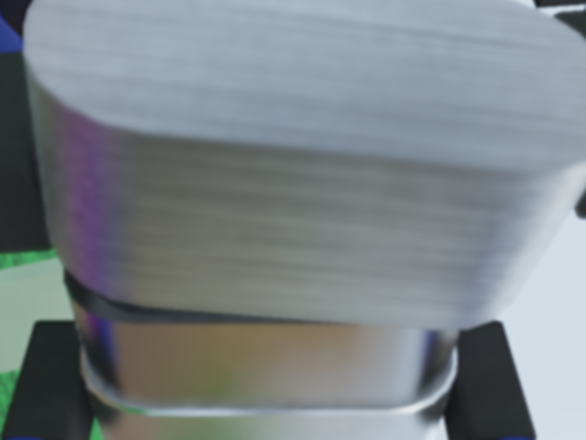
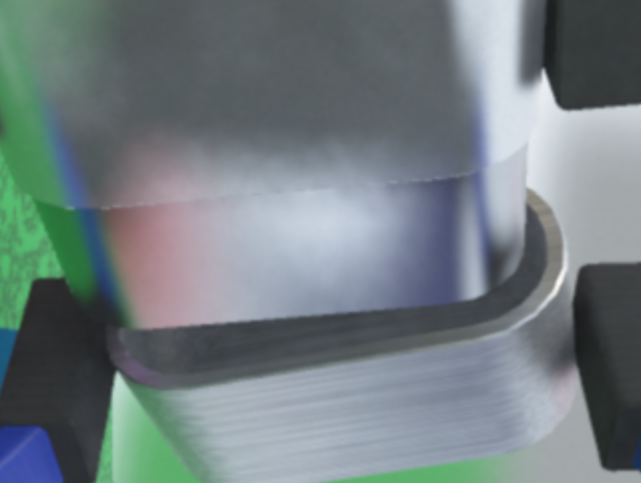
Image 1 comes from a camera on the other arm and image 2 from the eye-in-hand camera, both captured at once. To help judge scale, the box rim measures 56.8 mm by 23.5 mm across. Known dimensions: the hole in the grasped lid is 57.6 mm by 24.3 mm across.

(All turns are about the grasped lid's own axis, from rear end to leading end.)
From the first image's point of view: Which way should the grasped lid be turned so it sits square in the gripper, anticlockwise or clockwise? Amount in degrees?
1° anticlockwise
